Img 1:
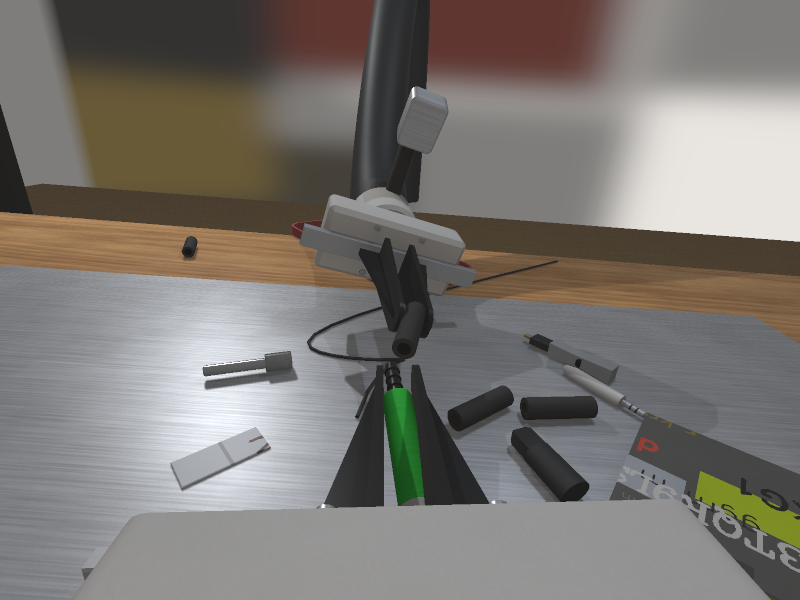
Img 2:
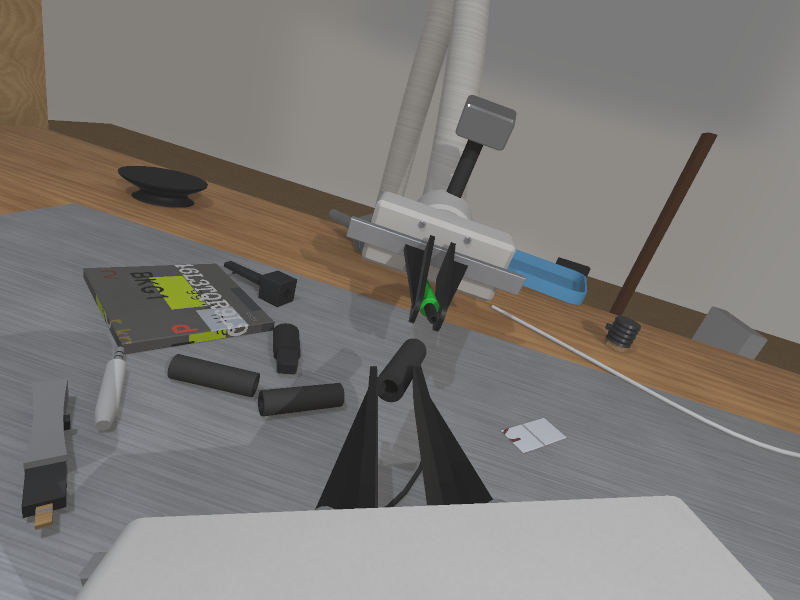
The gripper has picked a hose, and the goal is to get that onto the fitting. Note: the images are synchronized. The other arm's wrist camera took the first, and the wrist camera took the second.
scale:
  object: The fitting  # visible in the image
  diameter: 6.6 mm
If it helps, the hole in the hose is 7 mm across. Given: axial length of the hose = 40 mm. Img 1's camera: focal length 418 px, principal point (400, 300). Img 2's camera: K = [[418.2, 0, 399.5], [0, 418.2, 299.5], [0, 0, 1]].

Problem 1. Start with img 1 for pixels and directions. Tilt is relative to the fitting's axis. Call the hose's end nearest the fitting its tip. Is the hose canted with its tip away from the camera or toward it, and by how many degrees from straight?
Tip toward the camera, 8°

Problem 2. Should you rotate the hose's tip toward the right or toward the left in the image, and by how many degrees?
Toward the right, 17°

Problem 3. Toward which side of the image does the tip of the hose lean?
Left

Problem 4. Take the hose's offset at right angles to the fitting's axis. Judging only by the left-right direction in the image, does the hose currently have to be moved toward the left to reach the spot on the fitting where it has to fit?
Yes

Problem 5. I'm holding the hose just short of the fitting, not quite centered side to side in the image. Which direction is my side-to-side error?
Rightward.

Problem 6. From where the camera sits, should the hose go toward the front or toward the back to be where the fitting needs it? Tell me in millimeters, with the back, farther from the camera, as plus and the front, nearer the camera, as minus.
-12 mm
